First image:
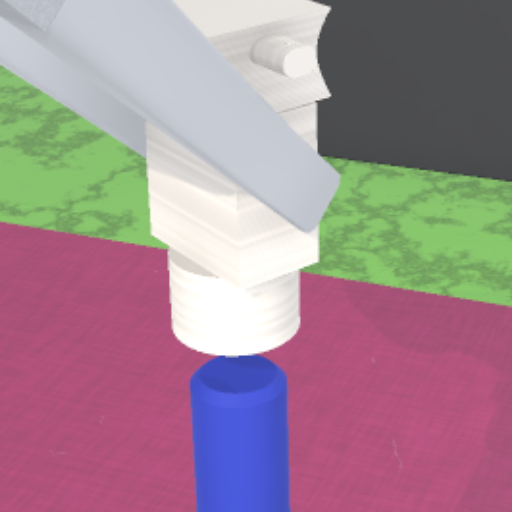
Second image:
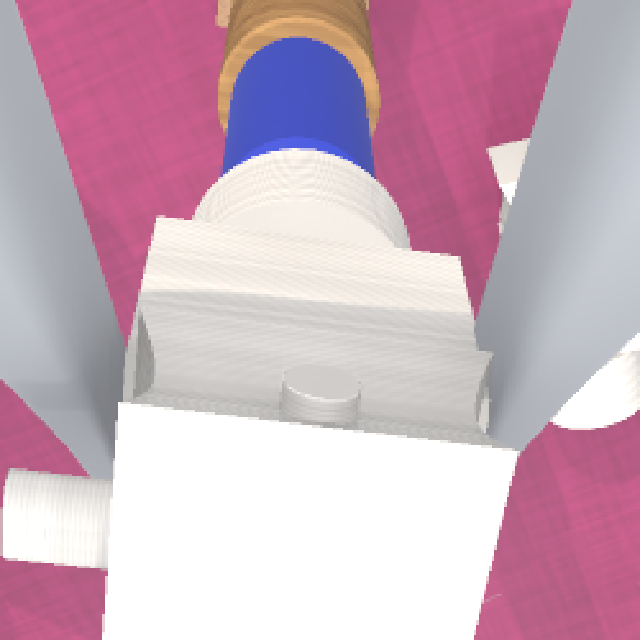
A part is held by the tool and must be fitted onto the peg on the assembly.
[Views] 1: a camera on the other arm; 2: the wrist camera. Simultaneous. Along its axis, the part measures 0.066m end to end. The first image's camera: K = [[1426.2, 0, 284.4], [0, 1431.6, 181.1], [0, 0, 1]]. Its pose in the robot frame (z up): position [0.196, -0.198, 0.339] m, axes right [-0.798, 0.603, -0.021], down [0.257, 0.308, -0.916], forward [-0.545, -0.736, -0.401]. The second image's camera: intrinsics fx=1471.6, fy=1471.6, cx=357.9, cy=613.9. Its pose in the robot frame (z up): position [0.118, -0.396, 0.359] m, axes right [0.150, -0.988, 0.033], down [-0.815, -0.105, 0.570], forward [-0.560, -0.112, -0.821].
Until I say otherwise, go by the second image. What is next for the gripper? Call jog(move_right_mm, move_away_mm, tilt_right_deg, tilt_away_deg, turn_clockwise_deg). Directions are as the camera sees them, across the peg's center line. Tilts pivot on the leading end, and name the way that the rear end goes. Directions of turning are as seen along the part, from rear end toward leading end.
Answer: jog(0.0, 0.0, 0, 0, 0)
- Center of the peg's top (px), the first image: (238, 372)
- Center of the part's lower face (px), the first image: (236, 324)
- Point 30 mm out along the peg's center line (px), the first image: (232, 238)
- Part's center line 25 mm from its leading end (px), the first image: (231, 209)
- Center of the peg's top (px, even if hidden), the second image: (298, 225)
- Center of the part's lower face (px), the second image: (298, 260)
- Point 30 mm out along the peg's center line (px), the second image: (298, 329)
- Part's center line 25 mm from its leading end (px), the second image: (298, 354)
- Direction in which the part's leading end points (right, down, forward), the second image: [-0.03, -0.57, 0.82]
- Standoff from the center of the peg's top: 11.1 mm
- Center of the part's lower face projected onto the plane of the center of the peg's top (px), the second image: (298, 225)
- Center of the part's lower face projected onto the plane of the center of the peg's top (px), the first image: (238, 372)
